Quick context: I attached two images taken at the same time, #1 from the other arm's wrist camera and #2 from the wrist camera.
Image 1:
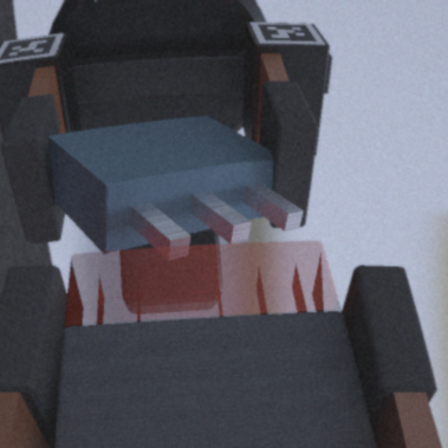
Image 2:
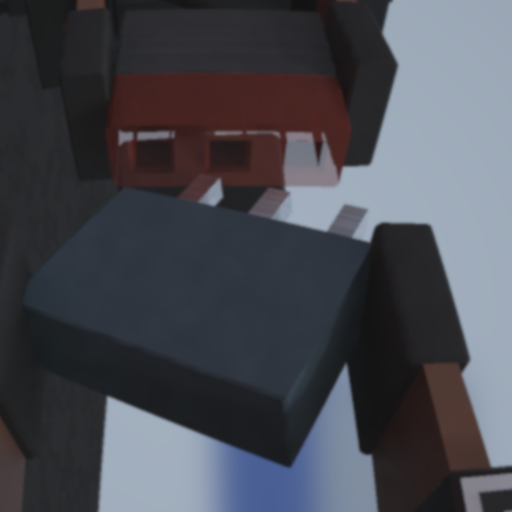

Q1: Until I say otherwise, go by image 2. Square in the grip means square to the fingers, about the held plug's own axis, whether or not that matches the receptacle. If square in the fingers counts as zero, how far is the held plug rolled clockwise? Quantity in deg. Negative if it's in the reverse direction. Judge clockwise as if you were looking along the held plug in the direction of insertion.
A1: -9

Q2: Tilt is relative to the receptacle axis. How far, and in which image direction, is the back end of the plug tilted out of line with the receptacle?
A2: 29° to the left

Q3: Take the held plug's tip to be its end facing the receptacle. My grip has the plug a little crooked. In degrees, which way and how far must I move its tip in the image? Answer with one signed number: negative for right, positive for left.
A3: 29°

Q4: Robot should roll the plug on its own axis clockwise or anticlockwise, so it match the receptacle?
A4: clockwise

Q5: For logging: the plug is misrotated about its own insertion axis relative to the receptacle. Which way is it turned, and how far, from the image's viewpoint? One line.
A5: counterclockwise 12 degrees

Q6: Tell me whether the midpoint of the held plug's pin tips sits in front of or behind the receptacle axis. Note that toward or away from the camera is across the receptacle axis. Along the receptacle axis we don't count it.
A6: behind

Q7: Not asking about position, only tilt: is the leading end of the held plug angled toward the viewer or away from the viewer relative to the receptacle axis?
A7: away

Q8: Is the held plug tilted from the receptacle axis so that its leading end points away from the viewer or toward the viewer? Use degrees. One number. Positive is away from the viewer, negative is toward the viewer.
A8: 13

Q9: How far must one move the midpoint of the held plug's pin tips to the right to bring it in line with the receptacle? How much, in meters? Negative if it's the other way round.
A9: -0.0075

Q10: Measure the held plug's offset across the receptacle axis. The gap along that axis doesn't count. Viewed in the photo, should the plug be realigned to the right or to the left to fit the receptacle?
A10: Left
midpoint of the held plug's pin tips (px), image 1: (240, 233)
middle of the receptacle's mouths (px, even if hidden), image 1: (198, 276)
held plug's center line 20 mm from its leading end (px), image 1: (175, 184)
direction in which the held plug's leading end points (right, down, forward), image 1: [0.57, 0.59, -0.57]
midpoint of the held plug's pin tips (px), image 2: (280, 199)
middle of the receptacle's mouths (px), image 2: (228, 156)
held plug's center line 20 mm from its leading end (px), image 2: (216, 283)
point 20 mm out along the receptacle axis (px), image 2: (233, 257)
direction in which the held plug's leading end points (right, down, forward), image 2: [0.48, -0.66, 0.57]
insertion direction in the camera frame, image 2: [-0.03, -0.85, 0.52]
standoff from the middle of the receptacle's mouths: 0.0086 m
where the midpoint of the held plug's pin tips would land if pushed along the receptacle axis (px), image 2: (275, 160)
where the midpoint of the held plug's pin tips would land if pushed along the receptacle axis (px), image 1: (247, 271)

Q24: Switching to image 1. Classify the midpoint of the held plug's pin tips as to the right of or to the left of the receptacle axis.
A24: right
